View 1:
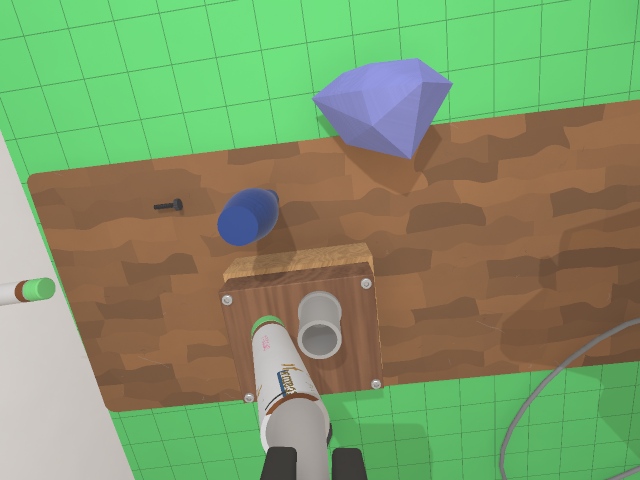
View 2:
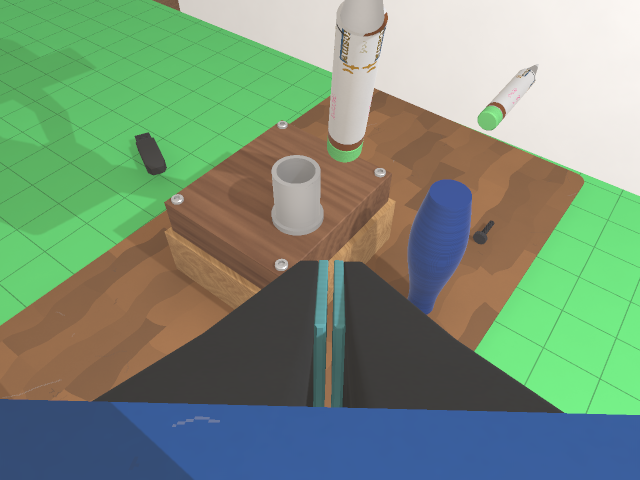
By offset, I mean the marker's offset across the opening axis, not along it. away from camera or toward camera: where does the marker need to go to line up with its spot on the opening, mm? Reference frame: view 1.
away from camera, 2.8 mm
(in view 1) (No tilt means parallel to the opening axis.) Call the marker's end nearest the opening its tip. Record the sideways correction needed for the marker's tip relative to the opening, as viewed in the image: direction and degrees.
Right, 12°
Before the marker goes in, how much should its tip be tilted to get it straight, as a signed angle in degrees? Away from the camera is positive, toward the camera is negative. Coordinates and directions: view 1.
-18°
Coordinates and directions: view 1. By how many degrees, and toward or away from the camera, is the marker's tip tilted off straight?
18 degrees, away from the camera.
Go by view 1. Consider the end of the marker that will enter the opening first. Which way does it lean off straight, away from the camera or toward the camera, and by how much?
Away from the camera, 18°
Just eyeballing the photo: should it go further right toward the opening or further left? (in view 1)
It should go further right.
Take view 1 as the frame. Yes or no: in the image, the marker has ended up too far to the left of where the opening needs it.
Yes
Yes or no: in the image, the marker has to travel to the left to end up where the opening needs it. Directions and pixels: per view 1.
No
